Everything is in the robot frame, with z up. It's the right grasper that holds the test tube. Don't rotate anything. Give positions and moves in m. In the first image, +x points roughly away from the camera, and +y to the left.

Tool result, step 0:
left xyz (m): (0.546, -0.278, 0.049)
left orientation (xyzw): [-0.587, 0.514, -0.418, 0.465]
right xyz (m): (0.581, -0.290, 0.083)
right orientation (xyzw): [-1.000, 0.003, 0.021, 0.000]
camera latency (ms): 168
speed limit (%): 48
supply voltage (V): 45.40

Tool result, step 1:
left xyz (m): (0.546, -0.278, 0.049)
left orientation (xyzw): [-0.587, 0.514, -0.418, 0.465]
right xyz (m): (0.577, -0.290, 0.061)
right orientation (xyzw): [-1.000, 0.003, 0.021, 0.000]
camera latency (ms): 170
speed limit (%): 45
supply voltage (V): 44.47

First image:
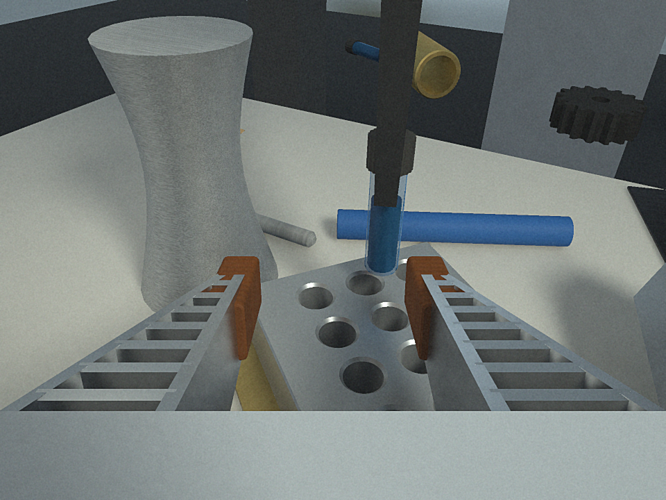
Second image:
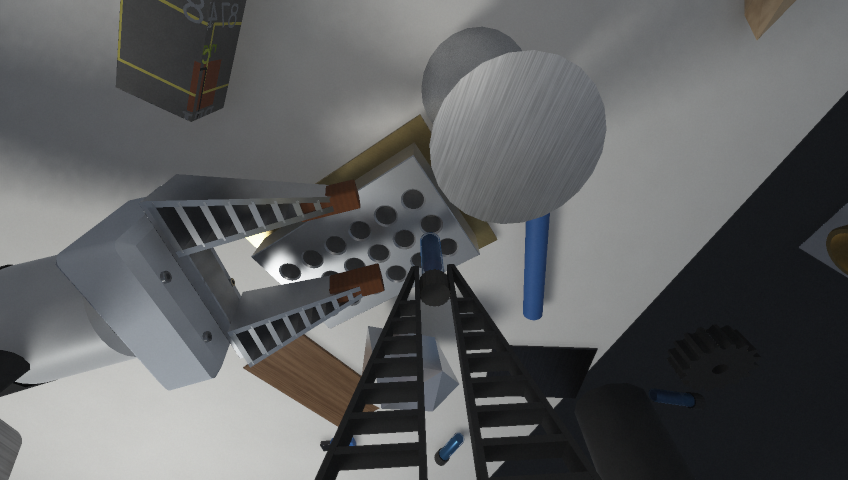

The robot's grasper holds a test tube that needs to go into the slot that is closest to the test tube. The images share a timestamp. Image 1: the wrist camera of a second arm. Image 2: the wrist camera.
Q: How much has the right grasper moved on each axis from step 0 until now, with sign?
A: (-0.004, 0.000, -0.022)
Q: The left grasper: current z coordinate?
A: 0.049 m
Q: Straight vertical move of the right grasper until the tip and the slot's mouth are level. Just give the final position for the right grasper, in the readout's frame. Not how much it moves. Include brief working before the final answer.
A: Now at (0.577, -0.290, 0.061)
Move by (0.000, 0.000, -0.008)
x: 0.577 + 0.000 = 0.577
y: -0.290 + 0.000 = -0.290
z: 0.061 - 0.008 = 0.053
Final answer: (0.577, -0.290, 0.053)
